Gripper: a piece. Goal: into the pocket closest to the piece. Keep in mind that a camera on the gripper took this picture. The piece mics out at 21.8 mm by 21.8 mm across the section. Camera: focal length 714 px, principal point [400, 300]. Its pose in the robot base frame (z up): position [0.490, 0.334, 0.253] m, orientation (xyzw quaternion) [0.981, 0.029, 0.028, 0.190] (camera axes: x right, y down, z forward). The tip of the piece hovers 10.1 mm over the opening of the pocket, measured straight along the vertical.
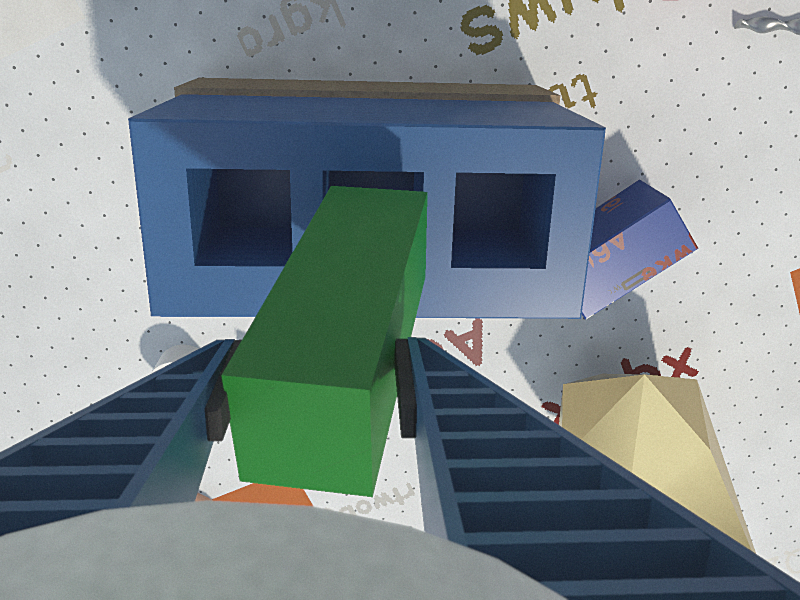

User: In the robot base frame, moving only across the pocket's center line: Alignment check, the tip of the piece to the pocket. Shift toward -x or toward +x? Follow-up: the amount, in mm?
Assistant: -x, 1.5 mm
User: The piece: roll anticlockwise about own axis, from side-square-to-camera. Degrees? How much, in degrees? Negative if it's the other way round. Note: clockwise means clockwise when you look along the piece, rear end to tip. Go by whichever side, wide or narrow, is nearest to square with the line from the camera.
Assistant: 19
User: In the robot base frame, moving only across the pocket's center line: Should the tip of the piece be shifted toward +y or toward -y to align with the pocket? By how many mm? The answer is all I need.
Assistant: -y, 0.1 mm
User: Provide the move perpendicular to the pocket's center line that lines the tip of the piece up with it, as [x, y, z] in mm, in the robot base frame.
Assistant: [-1.5, -0.1, 0.0]
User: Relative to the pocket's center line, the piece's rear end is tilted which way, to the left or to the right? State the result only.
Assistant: Left
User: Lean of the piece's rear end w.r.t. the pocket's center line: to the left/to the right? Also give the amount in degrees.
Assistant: Left, 12°
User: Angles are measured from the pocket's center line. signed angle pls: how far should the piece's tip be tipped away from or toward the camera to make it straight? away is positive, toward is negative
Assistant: +10°
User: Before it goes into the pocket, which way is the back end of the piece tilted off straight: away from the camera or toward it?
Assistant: The back end is tilted 10° away from the camera.
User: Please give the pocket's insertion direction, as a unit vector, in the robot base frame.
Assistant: [0.00, 0.00, -1.00]
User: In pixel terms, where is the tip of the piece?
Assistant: [379, 232]
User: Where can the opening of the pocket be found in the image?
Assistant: [372, 220]
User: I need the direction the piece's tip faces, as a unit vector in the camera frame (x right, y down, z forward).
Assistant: [0.15, -0.53, 0.83]
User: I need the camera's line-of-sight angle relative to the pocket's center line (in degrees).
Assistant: 16°
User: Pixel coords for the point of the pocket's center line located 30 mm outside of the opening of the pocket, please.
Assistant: [374, 260]
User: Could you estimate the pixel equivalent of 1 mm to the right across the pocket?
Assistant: 4.1
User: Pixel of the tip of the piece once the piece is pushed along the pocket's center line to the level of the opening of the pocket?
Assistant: [378, 220]
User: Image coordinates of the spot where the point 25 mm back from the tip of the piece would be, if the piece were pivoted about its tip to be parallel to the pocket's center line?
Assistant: [381, 268]
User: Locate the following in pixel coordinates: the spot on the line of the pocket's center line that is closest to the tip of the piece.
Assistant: [373, 232]
